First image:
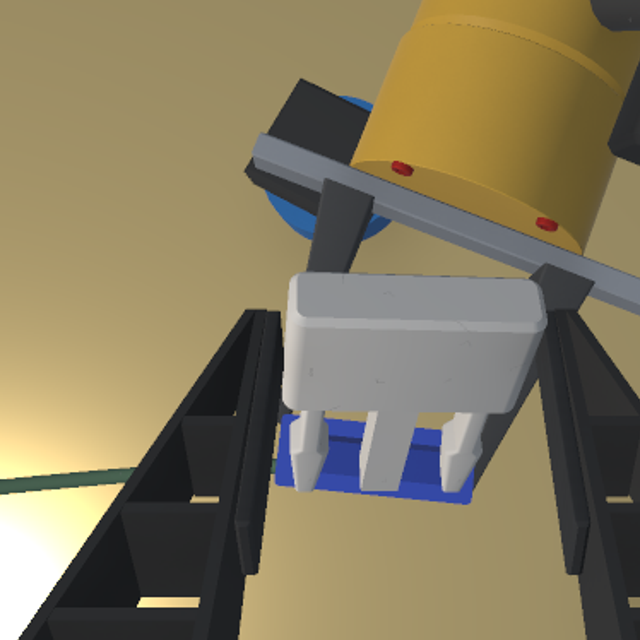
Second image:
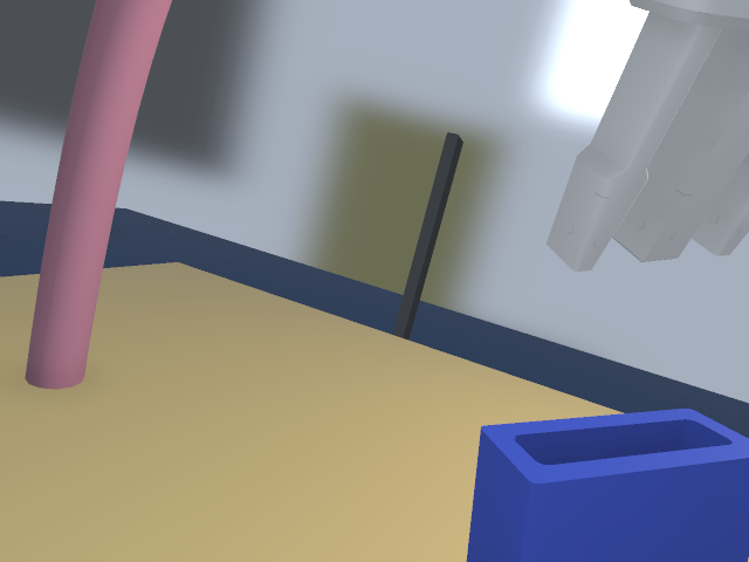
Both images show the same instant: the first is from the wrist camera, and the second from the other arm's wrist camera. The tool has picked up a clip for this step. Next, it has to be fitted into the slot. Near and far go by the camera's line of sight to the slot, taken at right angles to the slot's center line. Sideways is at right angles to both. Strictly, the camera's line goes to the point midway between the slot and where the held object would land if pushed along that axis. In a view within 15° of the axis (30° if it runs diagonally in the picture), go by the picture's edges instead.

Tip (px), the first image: (377, 474)
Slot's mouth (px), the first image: (376, 459)
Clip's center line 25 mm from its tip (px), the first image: (395, 401)
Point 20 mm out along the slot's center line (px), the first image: (381, 456)
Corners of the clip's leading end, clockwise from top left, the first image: (295, 457), (456, 458), (460, 492), (295, 491)
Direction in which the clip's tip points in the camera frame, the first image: [-0.13, 0.62, 0.77]
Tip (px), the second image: (641, 248)
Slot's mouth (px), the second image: (624, 439)
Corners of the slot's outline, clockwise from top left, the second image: (509, 435), (691, 418), (737, 443), (540, 466)
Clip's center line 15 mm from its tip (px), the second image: (700, 150)
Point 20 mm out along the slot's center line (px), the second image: (647, 309)
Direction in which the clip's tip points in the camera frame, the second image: [-0.14, 0.77, 0.62]
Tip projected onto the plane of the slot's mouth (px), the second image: (611, 427)
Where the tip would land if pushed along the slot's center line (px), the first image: (371, 476)
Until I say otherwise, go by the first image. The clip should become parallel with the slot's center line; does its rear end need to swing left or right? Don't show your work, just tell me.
Left
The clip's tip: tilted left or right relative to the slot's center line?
Left
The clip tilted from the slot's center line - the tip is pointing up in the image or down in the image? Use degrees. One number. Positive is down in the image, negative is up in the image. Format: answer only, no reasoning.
+27
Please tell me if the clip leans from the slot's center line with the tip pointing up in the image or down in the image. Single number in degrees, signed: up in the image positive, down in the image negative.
-27
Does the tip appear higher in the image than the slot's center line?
No
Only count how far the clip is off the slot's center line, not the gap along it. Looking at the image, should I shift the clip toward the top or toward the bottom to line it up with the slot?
Shift it toward the top of the image.
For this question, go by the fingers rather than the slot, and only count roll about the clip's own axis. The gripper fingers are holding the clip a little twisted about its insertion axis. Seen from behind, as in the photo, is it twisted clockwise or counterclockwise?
Counterclockwise
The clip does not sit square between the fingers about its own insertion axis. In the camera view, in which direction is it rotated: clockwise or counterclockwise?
Counterclockwise
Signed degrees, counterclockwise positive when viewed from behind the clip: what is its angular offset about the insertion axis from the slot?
+7
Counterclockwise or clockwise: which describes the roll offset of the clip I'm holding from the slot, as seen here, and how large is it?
Counterclockwise, 7°.
